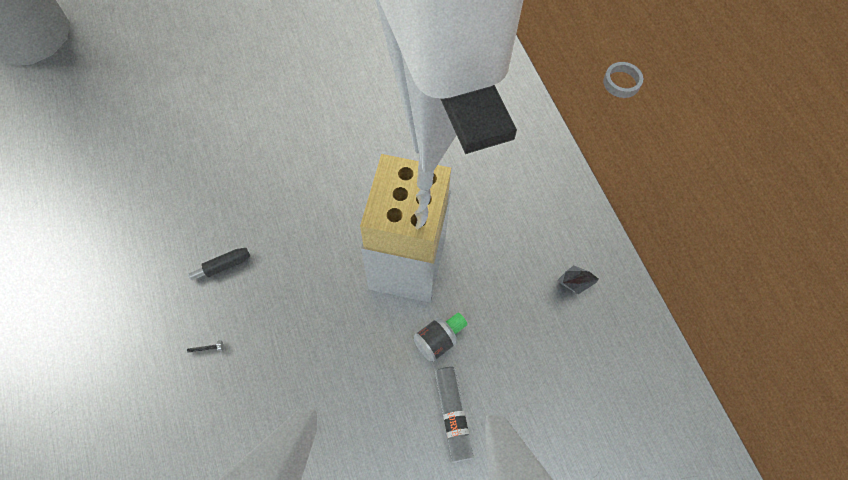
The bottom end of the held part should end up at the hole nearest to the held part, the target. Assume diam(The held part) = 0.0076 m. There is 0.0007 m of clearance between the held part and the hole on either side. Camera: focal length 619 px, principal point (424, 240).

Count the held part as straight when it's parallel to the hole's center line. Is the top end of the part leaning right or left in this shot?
Right.

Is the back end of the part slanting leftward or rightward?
It slants rightward.

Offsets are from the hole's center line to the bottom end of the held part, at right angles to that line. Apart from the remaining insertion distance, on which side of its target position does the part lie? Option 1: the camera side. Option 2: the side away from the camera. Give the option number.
1

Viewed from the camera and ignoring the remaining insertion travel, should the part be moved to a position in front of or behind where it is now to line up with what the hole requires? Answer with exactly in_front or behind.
behind

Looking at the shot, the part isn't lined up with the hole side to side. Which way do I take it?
Left

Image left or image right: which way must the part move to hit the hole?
Image left

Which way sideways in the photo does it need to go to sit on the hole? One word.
left
